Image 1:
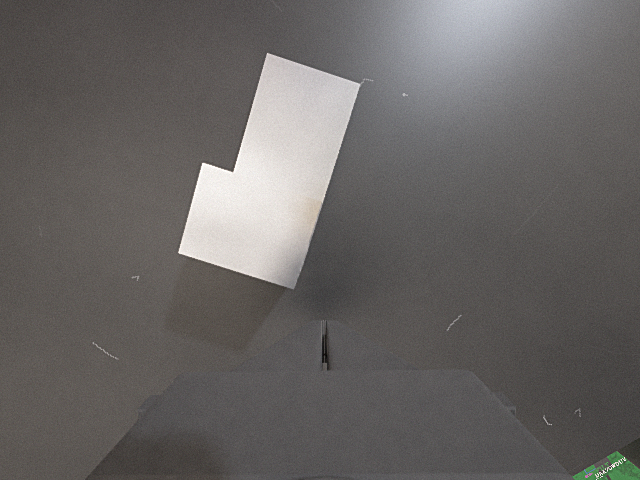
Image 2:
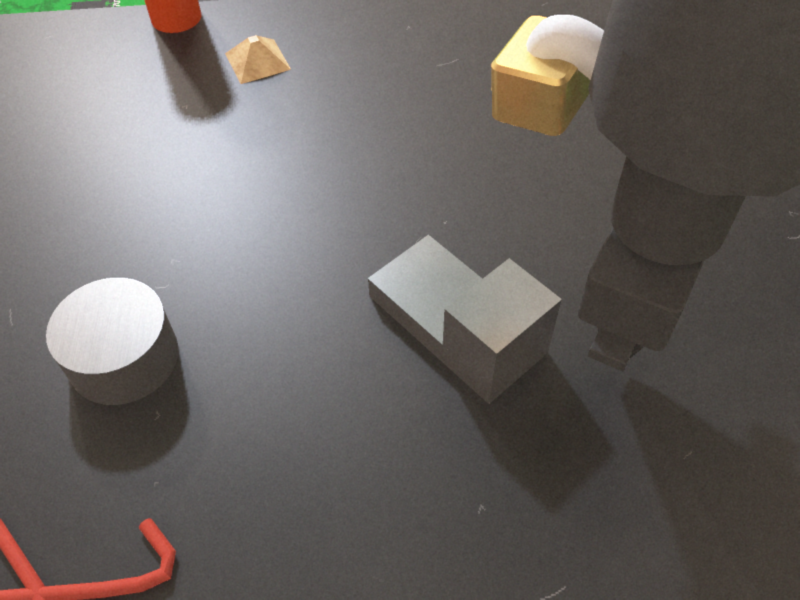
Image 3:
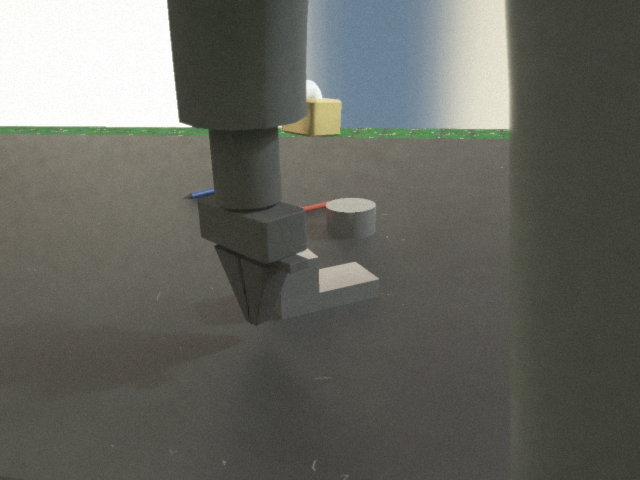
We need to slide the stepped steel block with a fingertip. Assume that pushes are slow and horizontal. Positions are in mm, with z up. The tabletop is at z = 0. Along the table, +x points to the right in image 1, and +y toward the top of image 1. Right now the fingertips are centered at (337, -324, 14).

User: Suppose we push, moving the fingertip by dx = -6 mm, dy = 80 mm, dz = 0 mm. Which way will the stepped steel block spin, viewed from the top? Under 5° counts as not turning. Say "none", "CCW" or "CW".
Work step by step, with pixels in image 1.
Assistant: The push goes from (324, 332) to (310, 149).
In image 1, it goes mostly up.
The center of mass is at (276, 190).
The push's line passes right of the center of mass.
Pushing up, right of the center of mass, turns it counterclockwise.
Answer: CCW
